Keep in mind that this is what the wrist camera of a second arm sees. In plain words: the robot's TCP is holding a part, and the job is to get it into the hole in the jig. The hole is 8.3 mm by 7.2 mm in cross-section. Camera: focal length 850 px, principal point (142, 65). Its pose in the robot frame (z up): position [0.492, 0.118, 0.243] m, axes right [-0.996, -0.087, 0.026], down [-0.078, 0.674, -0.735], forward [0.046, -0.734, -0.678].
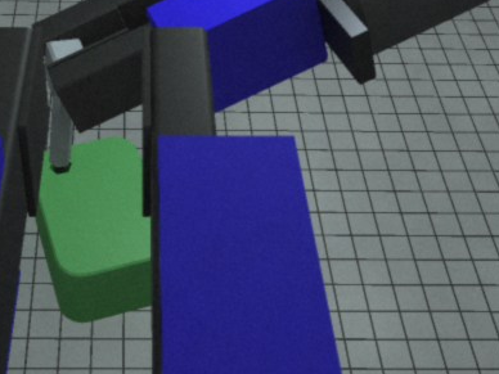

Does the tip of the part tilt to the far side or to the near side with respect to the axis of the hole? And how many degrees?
Near side, 5°

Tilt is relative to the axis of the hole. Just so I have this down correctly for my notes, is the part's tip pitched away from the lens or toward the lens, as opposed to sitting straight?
Toward

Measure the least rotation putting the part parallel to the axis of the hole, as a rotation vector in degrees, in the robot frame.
[-6, 4, 0]

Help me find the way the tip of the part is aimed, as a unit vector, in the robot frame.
[0.07, 0.10, -0.99]

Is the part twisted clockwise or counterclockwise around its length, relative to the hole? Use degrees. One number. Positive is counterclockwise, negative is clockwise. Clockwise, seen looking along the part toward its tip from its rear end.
0

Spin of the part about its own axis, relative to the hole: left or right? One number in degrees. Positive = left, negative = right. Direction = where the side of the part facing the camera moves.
0

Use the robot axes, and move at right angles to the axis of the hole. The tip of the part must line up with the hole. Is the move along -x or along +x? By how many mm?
-x, 0.5 mm

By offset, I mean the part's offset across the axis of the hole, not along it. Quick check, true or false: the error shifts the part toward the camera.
False

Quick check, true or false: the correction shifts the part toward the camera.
True
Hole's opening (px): (60, 165)
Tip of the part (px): (59, 160)
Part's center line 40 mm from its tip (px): (65, 72)
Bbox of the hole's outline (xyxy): [49, 157, 71, 174]
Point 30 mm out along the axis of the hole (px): (57, 106)
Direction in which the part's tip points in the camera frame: [-0.11, 0.79, 0.60]
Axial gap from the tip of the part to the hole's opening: 1.4 mm
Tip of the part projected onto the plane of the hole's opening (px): (59, 163)
